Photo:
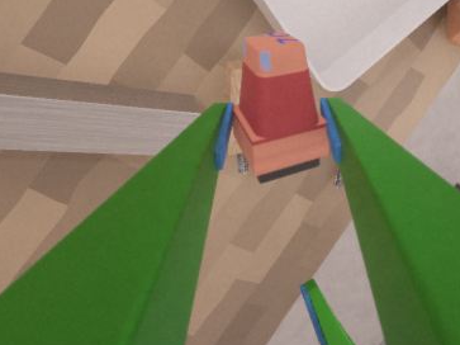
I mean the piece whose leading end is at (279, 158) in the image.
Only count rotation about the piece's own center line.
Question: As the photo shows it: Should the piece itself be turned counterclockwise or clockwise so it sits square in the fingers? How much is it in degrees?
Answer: Clockwise, 19.4 degrees
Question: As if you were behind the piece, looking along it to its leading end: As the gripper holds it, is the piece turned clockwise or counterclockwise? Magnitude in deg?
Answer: Counterclockwise, 19.4 degrees
